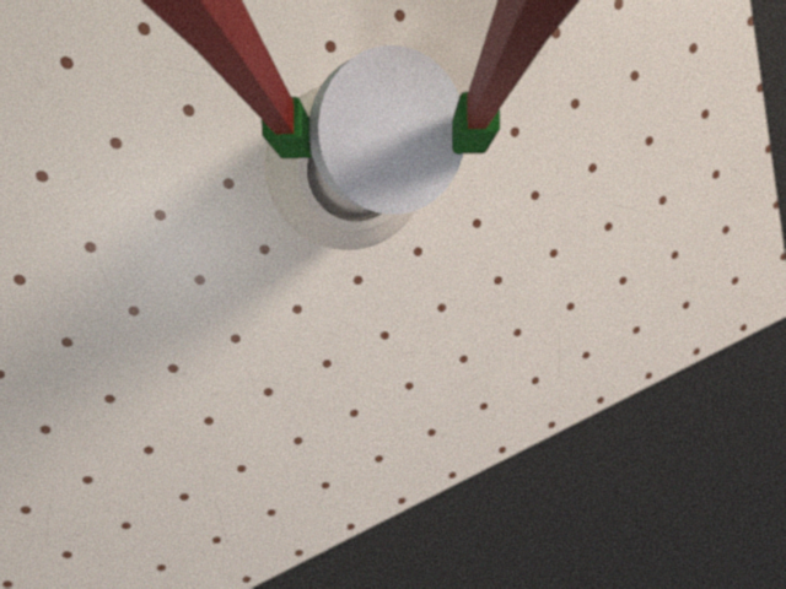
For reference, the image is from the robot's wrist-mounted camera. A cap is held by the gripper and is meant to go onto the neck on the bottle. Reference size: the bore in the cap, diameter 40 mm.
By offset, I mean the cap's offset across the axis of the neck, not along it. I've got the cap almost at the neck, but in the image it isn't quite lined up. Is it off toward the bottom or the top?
top

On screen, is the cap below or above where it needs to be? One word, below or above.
above

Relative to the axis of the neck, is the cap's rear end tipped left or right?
Right

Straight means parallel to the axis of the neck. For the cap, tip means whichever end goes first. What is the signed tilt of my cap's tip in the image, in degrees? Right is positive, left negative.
-12°

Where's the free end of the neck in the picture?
[356, 172]

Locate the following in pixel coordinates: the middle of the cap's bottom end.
[381, 135]

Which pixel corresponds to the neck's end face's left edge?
[298, 173]

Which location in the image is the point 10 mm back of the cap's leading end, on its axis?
[394, 134]

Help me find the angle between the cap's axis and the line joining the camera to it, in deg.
21°

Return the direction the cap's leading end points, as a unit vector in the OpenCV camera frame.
[-0.39, -0.26, 0.89]

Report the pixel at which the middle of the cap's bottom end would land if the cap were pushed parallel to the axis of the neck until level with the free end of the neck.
[375, 137]

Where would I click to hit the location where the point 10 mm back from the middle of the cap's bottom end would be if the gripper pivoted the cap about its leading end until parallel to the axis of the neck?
[387, 134]

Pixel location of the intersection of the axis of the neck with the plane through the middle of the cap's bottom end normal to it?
[360, 174]
